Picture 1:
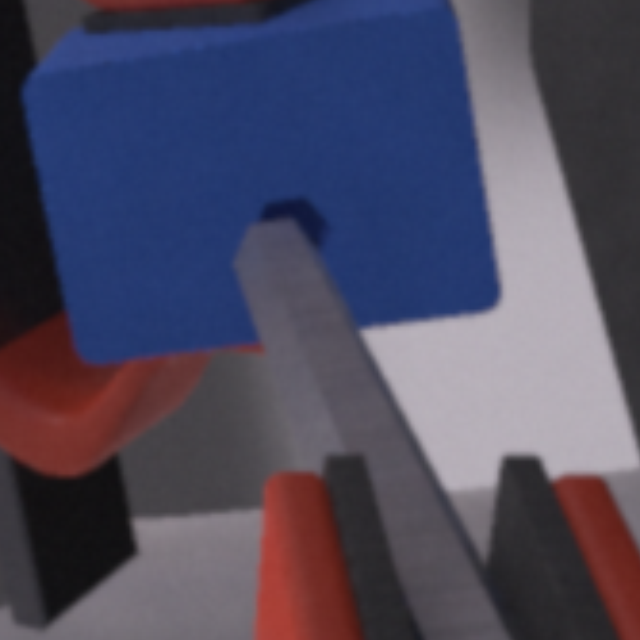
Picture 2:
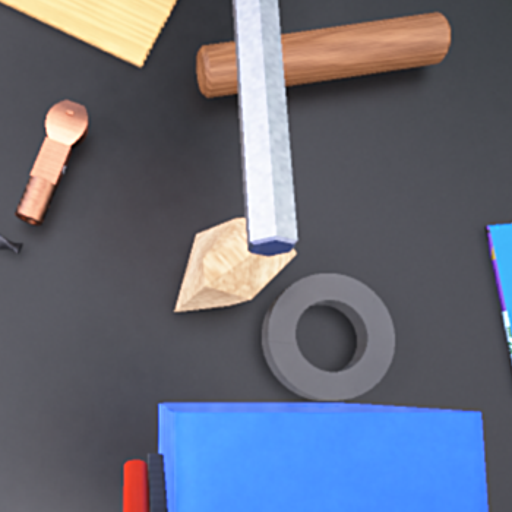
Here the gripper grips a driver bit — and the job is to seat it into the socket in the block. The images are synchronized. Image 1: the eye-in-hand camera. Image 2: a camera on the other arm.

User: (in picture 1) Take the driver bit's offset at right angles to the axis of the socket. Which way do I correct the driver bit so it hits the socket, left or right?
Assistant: right

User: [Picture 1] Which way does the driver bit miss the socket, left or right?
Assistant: left

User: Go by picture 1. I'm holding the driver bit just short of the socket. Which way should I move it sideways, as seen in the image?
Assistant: Right.

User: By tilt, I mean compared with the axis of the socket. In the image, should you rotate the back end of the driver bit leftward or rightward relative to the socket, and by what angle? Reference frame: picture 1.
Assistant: Leftward, 9°

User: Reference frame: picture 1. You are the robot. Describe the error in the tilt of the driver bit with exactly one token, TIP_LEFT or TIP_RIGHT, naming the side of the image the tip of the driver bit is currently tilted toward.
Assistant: TIP_LEFT

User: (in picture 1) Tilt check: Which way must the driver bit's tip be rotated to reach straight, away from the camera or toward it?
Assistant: The tip must be rotated 3° toward the camera.

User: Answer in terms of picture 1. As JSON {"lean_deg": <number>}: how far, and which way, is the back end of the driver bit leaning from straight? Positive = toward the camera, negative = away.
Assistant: {"lean_deg": 3}

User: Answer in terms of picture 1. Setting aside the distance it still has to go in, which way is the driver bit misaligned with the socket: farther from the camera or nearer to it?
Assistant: Nearer
